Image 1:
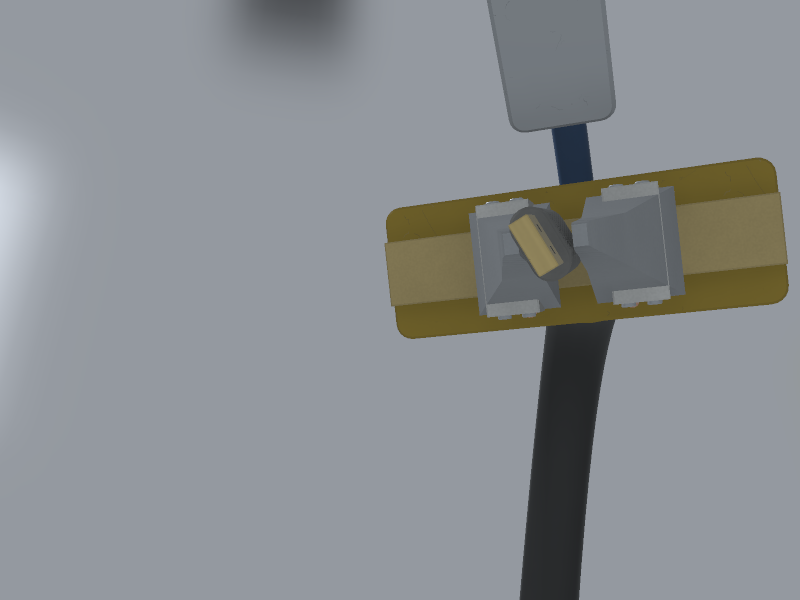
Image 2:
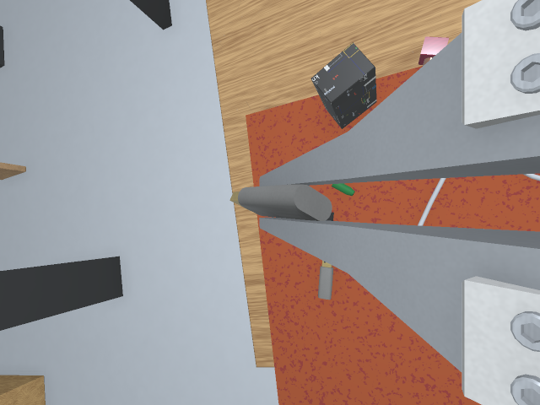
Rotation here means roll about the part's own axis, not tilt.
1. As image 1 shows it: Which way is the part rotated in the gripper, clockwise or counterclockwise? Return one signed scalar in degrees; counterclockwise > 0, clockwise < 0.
25.0

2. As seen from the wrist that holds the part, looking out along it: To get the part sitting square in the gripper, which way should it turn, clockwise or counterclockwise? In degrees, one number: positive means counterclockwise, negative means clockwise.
25.0

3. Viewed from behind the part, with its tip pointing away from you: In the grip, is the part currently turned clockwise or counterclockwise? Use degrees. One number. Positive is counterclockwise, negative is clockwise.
-25.0

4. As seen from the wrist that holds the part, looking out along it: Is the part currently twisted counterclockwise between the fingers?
No
